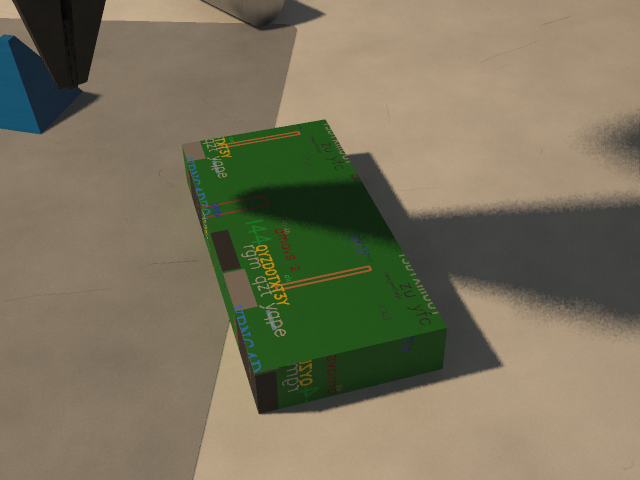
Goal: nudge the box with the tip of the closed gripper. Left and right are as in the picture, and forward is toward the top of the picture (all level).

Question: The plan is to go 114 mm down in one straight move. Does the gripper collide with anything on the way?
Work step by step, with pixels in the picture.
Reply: Path of the gripper's tip: (66, 77) to (114, 284)
Height above the table: 93 mm to -21 mm
After 91 mm, a finger hits the table at (113, 259).
Answer: Yes.
